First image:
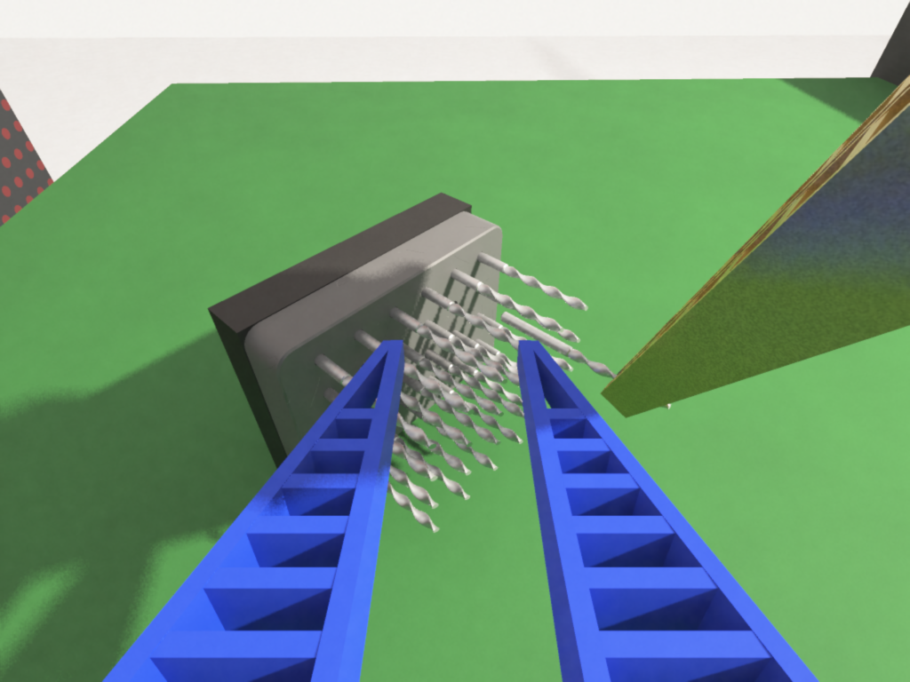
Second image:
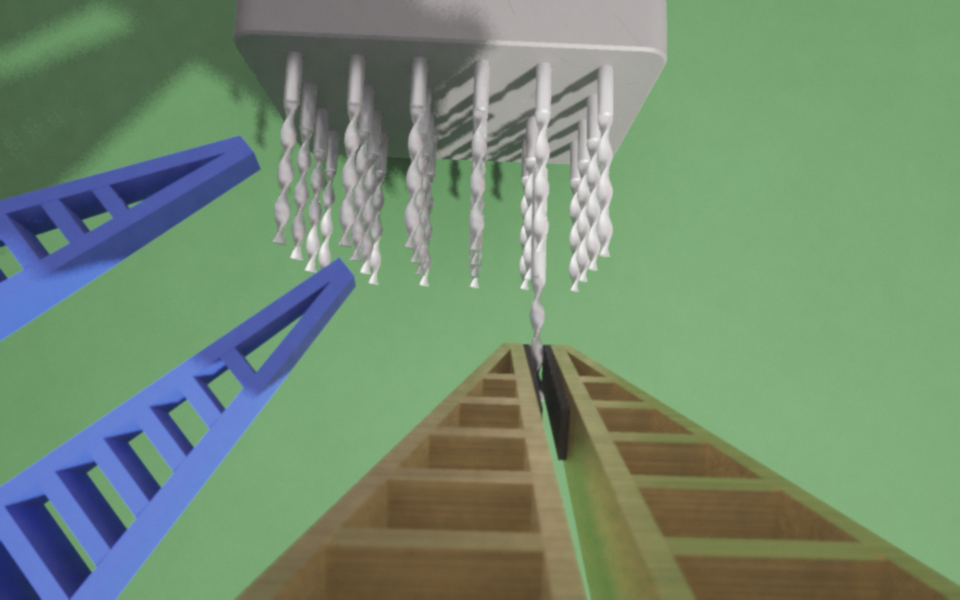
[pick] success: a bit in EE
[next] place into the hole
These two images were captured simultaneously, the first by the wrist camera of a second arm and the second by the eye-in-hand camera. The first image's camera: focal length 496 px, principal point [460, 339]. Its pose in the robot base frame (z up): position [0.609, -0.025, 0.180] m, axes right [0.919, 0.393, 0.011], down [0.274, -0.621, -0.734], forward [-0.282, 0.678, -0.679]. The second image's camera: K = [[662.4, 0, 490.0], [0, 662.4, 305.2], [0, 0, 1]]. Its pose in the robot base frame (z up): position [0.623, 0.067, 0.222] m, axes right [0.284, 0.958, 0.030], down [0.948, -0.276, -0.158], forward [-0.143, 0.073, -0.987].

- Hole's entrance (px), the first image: [454, 305]
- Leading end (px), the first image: [503, 315]
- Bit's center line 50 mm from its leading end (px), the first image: [640, 390]
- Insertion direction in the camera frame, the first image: [-0.75, -0.46, 0.48]
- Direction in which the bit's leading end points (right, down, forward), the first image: [-0.75, -0.46, 0.48]
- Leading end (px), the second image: [540, 168]
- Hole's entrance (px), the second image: [537, 95]
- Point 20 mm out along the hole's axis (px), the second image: [536, 171]
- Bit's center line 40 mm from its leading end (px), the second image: [536, 336]
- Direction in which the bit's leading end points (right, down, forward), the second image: [0.03, -0.99, 0.16]
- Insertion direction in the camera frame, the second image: [0.03, -0.99, 0.16]
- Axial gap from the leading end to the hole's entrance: 22.0 mm
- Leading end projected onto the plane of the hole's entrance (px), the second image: [541, 81]
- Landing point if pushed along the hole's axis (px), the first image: [454, 289]
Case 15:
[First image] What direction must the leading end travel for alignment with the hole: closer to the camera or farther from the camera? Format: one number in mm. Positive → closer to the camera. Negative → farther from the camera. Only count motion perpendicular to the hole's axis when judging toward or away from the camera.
-5.0
